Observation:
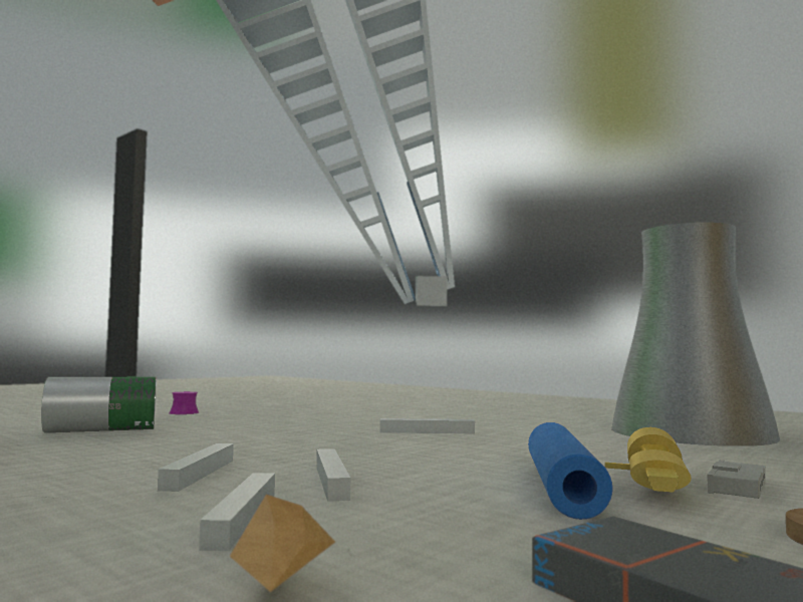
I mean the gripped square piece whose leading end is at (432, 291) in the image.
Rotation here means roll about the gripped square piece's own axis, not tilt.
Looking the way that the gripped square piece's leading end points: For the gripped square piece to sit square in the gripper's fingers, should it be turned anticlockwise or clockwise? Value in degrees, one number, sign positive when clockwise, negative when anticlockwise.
20
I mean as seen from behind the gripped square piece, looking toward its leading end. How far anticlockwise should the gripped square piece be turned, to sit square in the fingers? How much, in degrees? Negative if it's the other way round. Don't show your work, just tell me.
-20
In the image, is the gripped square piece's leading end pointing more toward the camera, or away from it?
Toward
